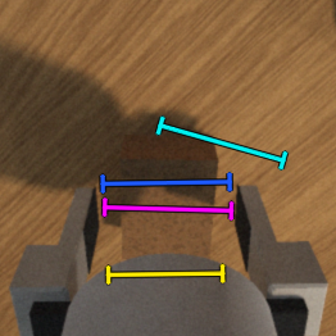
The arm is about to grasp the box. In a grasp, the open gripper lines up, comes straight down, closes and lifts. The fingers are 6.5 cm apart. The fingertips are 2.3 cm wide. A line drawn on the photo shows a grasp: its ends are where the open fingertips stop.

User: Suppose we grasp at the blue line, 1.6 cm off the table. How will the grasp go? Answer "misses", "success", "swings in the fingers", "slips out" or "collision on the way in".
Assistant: success
